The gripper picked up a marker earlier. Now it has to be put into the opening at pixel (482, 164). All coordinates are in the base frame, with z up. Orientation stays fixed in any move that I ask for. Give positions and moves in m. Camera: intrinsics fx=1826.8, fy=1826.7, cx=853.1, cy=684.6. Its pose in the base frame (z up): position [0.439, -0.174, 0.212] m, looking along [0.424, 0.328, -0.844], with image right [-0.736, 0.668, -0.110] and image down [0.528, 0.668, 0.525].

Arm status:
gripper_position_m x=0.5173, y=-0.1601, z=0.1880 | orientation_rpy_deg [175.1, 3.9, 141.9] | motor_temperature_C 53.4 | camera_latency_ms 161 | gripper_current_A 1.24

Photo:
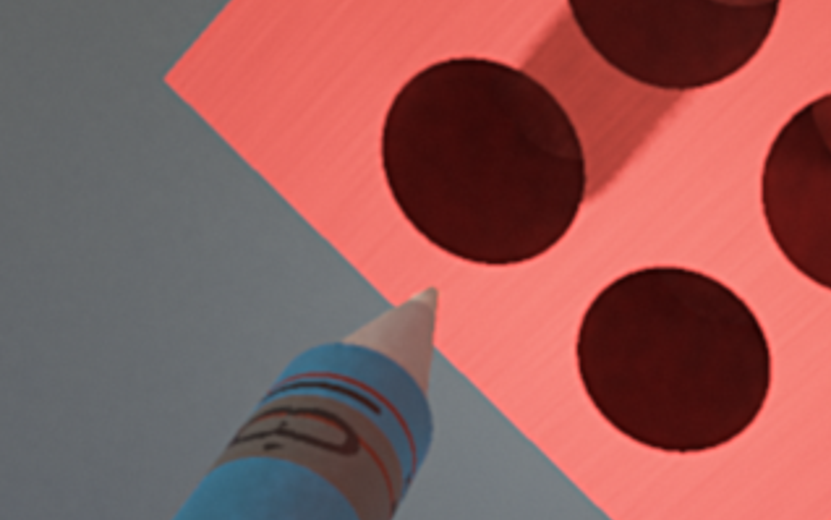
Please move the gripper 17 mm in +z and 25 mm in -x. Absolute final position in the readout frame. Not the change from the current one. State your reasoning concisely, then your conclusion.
Now at x=0.5173, y=-0.1601, z=0.1880
Move by x=-0.0250, y=0.0000, z=0.0170
x: 0.5173 - 0.0250 = 0.4923
y: -0.1601 + 0.0000 = -0.1601
z: 0.1880 + 0.0170 = 0.2050
Answer: x=0.4923, y=-0.1601, z=0.2050
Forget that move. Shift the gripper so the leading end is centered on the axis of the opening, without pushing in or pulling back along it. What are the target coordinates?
x=0.5086, y=-0.1649, z=0.1880
